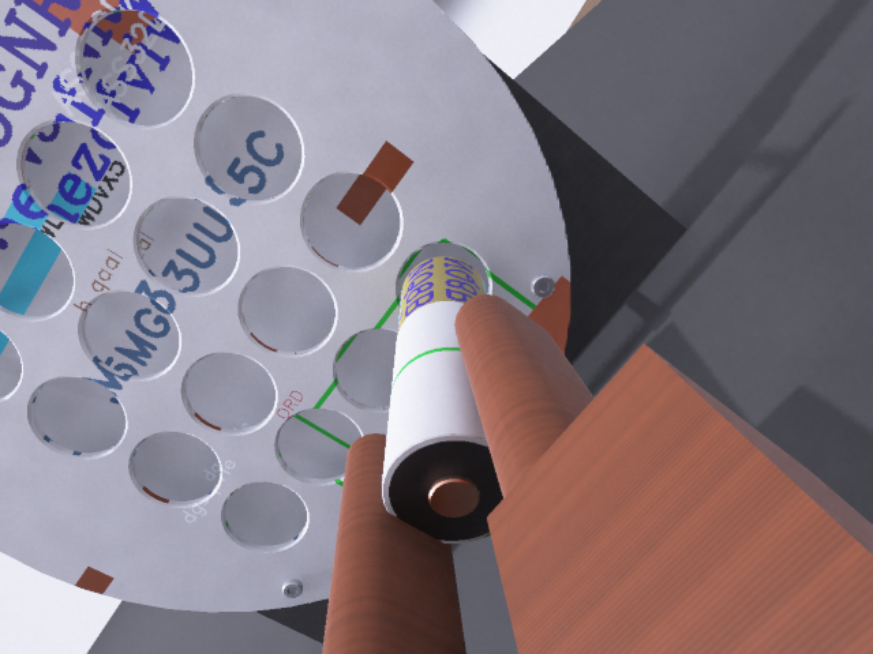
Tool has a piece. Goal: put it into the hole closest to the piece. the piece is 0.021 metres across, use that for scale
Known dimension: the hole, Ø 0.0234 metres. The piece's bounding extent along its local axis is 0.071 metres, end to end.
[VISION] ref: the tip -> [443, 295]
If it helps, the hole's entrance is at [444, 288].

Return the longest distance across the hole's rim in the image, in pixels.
92
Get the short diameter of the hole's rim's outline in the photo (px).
87
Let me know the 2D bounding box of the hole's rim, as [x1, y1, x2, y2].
[397, 243, 489, 331]
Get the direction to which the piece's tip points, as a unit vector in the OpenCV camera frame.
[-0.01, -0.46, 0.89]
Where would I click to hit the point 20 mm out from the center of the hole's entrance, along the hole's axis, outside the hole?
[452, 314]
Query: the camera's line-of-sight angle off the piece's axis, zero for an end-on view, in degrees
24
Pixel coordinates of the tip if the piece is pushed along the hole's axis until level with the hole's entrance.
[442, 291]
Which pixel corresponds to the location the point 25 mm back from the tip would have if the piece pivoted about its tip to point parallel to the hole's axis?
[454, 330]
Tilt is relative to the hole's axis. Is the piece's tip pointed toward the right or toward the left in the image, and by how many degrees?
Toward the right, 6°
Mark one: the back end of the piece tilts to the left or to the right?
left
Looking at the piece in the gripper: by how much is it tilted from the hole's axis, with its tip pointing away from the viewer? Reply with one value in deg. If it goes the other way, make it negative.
-6
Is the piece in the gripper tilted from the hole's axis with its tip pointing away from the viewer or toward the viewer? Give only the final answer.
Toward
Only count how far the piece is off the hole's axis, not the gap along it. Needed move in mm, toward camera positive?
1 mm
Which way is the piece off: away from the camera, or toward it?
away
